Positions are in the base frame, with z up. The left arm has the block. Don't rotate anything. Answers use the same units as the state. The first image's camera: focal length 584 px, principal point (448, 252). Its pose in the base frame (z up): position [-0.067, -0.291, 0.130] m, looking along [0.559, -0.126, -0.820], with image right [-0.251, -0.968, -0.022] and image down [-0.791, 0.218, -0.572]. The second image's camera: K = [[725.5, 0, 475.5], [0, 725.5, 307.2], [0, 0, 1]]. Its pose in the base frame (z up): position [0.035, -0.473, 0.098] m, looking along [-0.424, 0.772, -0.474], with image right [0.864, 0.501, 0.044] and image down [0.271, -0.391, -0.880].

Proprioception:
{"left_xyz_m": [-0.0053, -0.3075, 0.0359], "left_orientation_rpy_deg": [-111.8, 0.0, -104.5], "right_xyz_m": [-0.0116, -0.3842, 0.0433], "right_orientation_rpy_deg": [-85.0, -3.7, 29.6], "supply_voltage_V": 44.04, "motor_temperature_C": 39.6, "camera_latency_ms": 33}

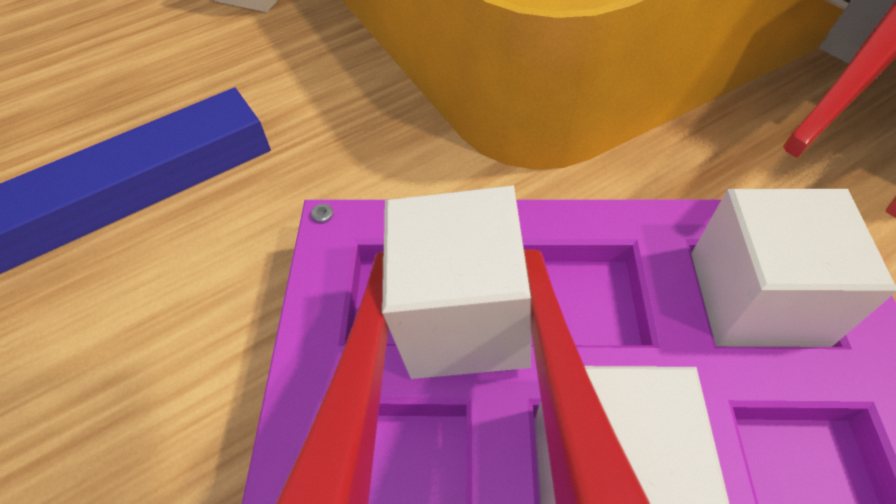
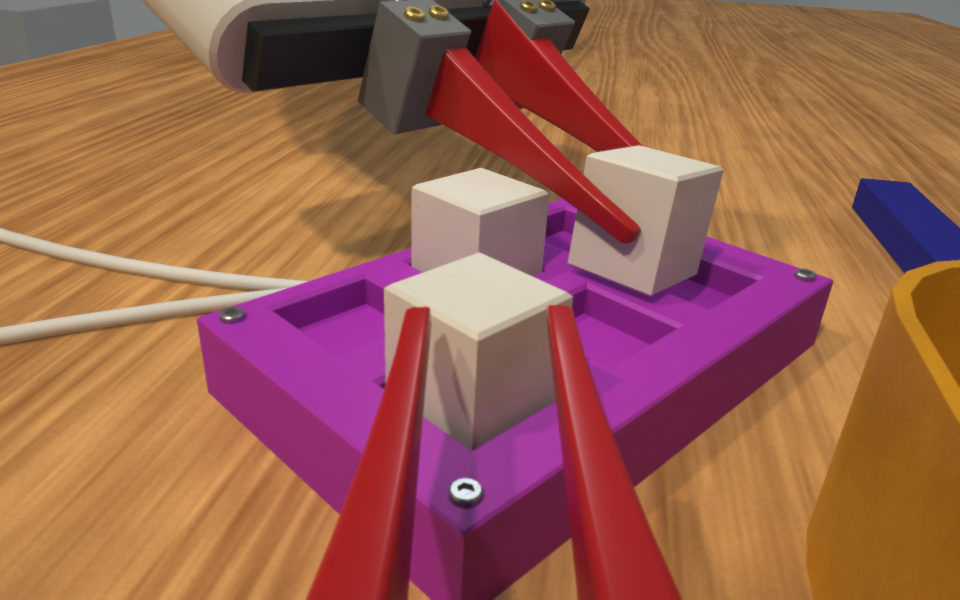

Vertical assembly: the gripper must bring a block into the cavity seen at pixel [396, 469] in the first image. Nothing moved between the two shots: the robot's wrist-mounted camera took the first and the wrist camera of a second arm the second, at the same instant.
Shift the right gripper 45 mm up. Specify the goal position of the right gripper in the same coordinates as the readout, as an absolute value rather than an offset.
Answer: [-0.0116, -0.3842, 0.0883]
